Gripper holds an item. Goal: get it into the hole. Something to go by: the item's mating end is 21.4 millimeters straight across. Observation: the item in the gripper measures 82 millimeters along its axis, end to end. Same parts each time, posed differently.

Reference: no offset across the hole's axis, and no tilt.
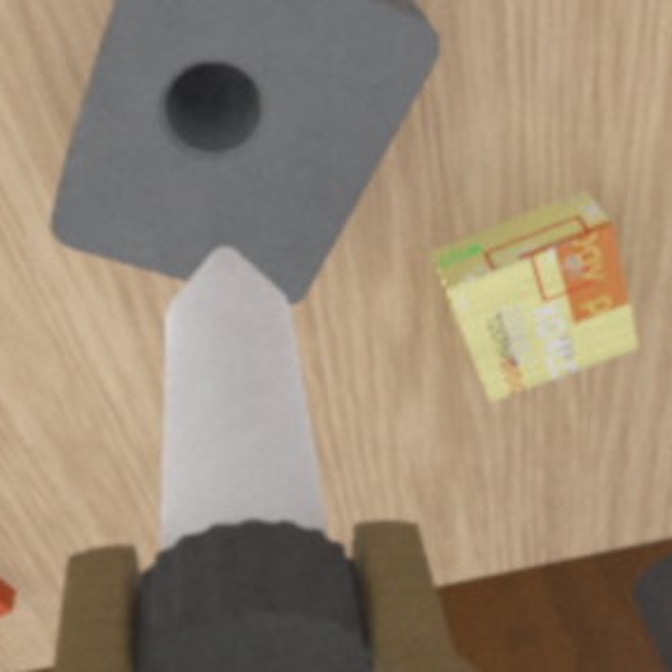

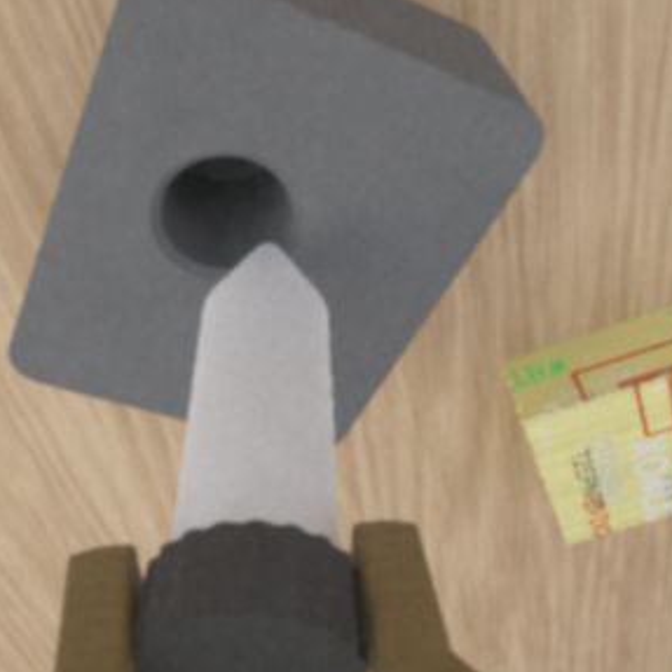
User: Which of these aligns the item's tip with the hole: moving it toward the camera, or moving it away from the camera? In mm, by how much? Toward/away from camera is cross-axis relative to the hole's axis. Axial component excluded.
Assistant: 8 mm toward

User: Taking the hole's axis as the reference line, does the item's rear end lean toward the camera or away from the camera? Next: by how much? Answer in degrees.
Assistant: 0 deg

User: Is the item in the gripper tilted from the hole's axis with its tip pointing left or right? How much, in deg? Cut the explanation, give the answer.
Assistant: 4 deg right

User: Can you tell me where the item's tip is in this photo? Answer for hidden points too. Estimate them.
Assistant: [268, 255]

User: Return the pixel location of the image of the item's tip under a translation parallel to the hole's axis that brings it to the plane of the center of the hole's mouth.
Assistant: [268, 254]

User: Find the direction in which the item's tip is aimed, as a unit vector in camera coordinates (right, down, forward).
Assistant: [0.01, -0.62, 0.79]

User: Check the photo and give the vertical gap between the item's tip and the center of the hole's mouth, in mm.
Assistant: 0

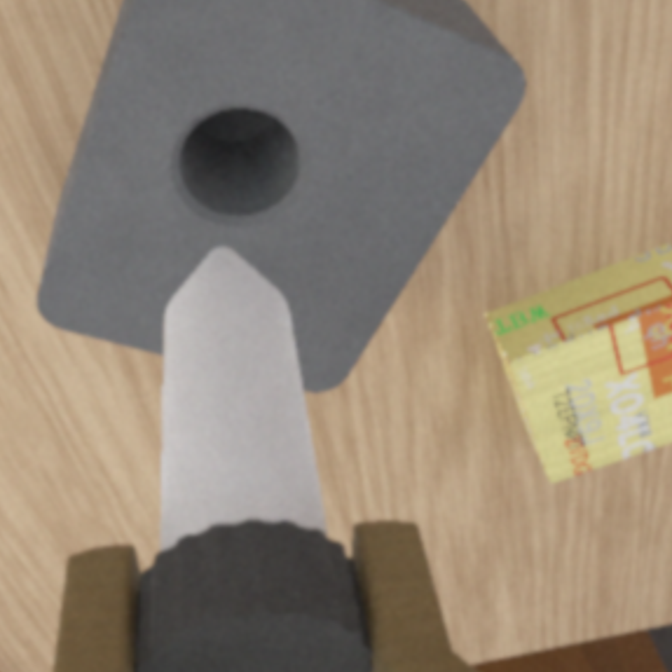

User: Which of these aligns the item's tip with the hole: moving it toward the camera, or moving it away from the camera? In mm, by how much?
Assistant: 9 mm toward

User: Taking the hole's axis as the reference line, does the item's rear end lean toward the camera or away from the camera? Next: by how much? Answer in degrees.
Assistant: 0 deg

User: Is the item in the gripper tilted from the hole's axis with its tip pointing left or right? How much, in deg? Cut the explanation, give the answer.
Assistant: 0 deg

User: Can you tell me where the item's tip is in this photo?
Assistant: [222, 258]

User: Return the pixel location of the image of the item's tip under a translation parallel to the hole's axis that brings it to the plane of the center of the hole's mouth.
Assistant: [219, 207]

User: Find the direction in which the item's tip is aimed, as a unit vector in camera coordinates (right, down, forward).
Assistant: [-0.11, -0.61, 0.79]

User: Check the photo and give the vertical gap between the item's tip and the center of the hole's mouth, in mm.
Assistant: 19

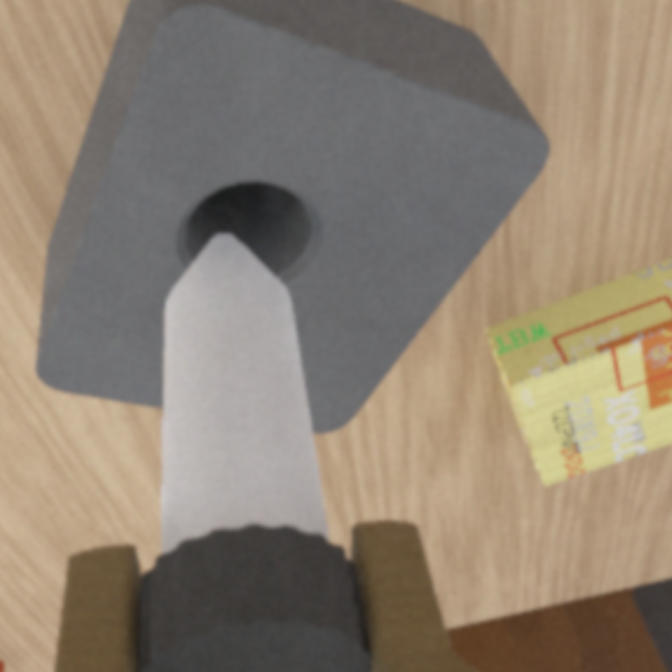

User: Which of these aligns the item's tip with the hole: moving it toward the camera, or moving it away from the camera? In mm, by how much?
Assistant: 2 mm away

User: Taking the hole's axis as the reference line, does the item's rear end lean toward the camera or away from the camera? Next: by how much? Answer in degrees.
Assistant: 4 deg toward

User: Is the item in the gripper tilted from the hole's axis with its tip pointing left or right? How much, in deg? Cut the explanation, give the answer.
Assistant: 2 deg right

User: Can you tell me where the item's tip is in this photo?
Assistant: [224, 245]

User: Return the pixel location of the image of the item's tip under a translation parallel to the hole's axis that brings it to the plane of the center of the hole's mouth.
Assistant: [222, 237]

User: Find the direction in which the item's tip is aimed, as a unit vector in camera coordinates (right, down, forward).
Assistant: [-0.10, -0.64, 0.76]

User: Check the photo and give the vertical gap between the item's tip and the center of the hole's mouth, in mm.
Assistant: 2

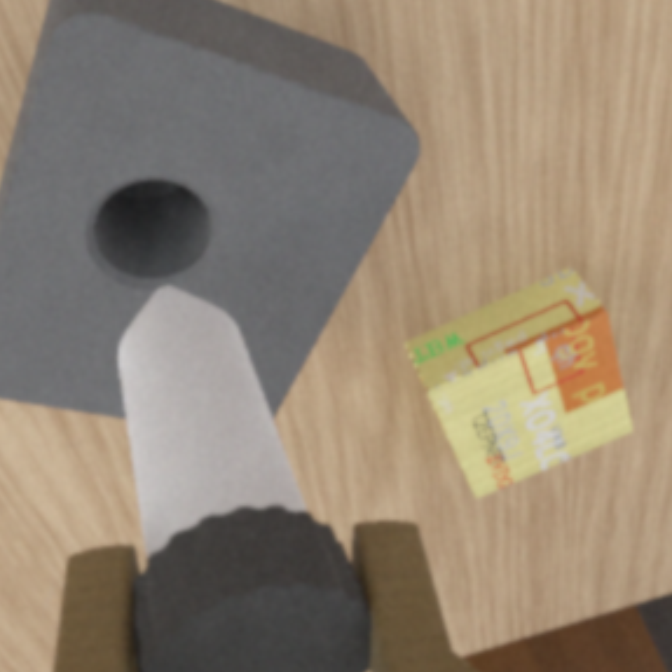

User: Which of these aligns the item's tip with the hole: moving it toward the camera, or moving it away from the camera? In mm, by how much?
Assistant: 3 mm toward

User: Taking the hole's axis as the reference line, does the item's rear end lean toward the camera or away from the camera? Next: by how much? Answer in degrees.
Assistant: 6 deg toward

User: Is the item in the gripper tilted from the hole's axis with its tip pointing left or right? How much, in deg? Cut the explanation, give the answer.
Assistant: 3 deg left

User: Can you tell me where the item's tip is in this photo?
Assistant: [167, 298]

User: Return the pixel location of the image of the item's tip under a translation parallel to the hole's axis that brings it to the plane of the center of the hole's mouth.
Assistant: [160, 245]

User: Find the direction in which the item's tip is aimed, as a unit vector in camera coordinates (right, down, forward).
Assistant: [-0.25, -0.50, 0.83]

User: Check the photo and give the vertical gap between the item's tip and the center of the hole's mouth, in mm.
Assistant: 18

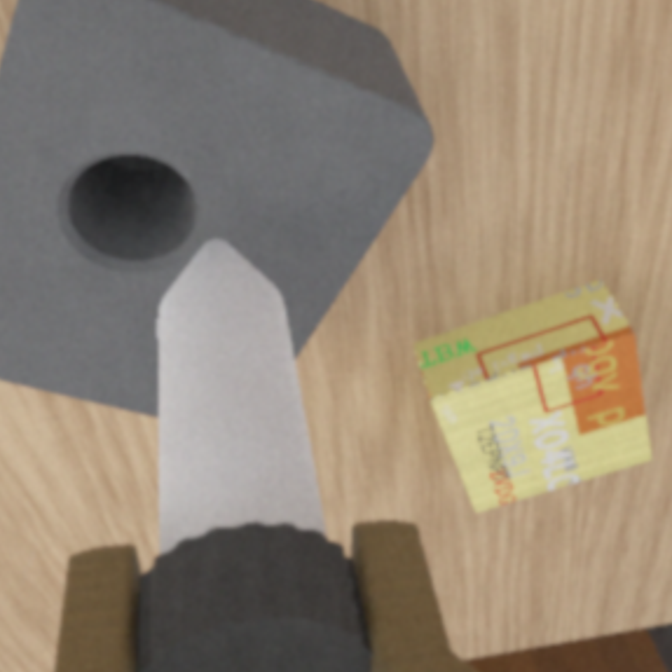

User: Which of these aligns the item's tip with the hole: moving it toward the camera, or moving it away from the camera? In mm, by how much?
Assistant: 2 mm toward

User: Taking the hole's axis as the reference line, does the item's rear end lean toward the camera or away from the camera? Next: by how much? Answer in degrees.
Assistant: 1 deg toward

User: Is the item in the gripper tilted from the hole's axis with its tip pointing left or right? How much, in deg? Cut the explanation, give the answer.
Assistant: 1 deg left

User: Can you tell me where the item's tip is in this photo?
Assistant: [216, 250]

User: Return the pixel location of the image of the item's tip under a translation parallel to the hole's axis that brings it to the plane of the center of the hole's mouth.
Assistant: [214, 227]

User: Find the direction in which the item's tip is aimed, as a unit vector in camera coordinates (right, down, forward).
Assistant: [-0.12, -0.63, 0.77]

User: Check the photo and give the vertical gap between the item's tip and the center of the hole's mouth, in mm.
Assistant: 8

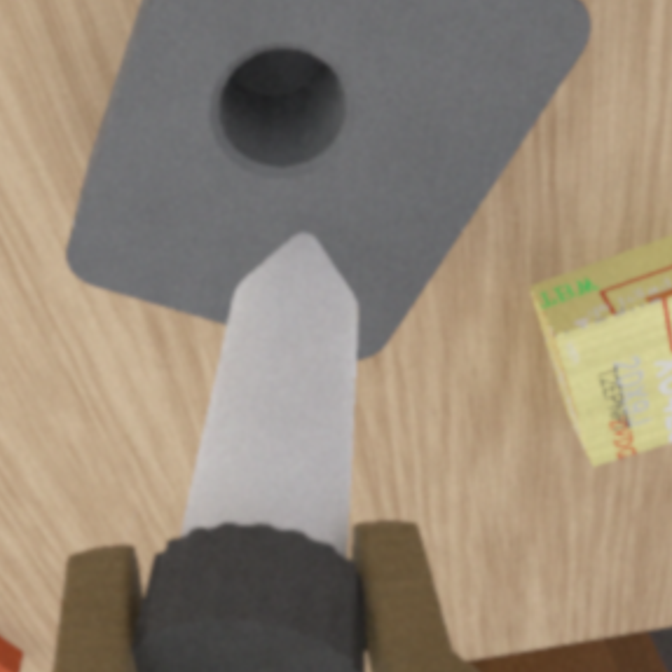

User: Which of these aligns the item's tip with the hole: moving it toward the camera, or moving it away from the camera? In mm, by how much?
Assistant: 19 mm toward

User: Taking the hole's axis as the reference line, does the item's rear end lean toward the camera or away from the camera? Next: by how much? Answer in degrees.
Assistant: 1 deg away

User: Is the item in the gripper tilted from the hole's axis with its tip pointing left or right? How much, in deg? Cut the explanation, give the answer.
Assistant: 10 deg right

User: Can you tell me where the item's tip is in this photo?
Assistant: [303, 245]

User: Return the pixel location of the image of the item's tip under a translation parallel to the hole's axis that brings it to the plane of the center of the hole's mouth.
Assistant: [296, 197]

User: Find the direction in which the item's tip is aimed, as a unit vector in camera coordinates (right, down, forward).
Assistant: [0.09, -0.64, 0.76]

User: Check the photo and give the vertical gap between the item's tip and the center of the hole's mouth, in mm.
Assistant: 17

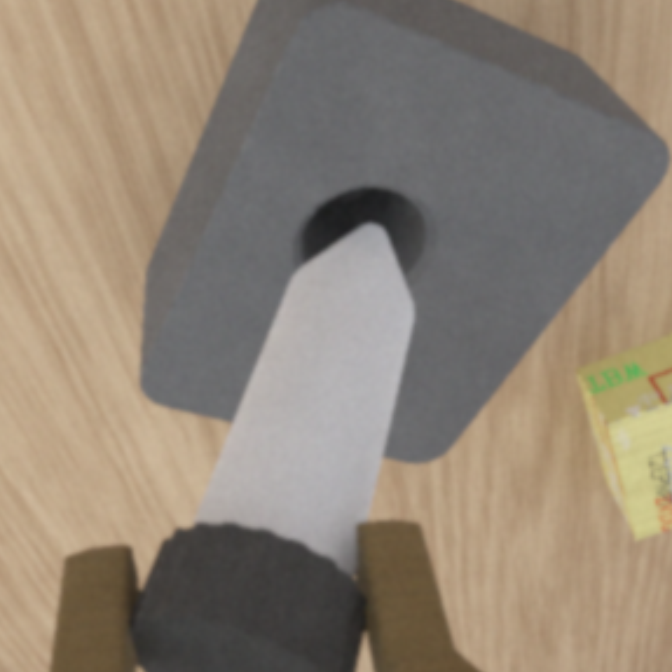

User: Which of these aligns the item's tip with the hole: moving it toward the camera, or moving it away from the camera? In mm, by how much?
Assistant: 5 mm away

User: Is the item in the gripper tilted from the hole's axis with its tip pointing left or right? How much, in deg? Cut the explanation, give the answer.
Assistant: 22 deg right

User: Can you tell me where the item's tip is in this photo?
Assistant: [372, 235]

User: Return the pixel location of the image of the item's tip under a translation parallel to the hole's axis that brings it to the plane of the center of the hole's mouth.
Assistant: [368, 224]

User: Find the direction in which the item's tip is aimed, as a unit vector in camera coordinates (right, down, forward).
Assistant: [0.26, -0.66, 0.70]

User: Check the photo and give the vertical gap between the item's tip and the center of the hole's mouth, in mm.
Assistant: 4
